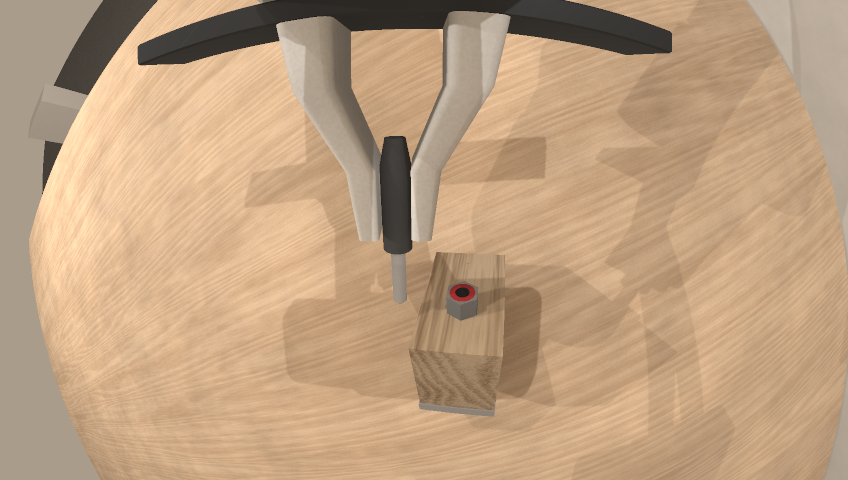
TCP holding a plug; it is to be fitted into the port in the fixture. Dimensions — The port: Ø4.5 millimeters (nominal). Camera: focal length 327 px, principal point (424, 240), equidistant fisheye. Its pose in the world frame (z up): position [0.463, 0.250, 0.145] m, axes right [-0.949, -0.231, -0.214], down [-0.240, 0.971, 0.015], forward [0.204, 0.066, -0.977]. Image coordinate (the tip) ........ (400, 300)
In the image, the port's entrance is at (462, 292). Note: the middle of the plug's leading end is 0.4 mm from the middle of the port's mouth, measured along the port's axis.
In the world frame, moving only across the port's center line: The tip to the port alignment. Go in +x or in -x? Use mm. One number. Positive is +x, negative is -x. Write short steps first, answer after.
Move right ≈ 18.9 mm, along [-0.92, -0.33, -0.21]
Move away from the camera ≈ 1.2 mm, along [0.35, -0.47, -0.81]
x: 18.9 × -0.92 + 1.2 × 0.35 = -17.0 mm
Answer: -17.0

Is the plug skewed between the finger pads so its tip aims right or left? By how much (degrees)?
0 deg

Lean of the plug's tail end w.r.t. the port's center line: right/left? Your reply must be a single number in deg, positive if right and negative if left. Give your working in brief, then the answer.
Tip at (400, 300)
30 mm back along its center line: (396, 206)
If it were straight, that would be at (384, 213)
The difference has a component of 11.4 px right
At about 3.94 px/mm, that's 11.4 / 3.94 = 2.9 mm
Its tail end leans asin(2.9 / 30) = 6° that way, so its tip points left
Answer: 6

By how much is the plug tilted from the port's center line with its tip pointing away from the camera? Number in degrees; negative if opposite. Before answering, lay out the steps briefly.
If it were straight, the plug would be seen about 46° from end-on
It's seen about 53° from end-on
Its tail end leans 53 - 46 = 7° away from the camera, so its tip points towards the camera
Answer: -7

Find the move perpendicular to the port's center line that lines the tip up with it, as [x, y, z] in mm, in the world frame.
[-17.0, -6.8, -4.9]

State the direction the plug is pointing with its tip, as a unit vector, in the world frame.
[-0.12, 0.90, -0.42]

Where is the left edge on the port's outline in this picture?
(455, 293)

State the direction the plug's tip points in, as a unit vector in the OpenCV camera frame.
[0.00, 0.90, 0.44]

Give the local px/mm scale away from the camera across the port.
2.3

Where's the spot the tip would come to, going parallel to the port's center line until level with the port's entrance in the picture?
(400, 301)
